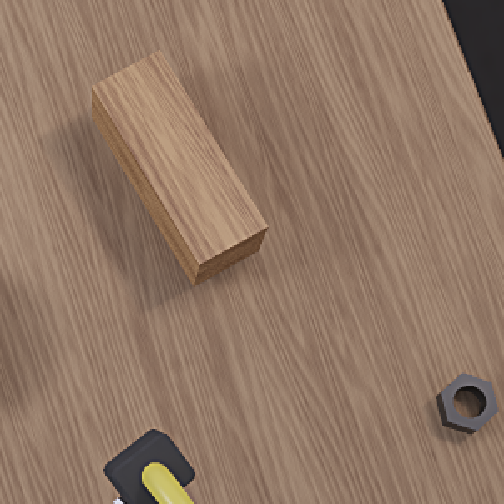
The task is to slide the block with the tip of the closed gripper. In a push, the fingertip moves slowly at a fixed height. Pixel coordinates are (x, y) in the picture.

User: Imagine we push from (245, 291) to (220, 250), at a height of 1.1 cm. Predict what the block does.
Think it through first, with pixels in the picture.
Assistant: In the picture, it goes mostly up.
The center of mass is at (176, 169). Projected to the push's height, it's at (175, 178).
The push's line passes through the center of mass.
Pushing up, through the center of mass, slides it with almost no turn.
Answer: It slides along with almost no turn.
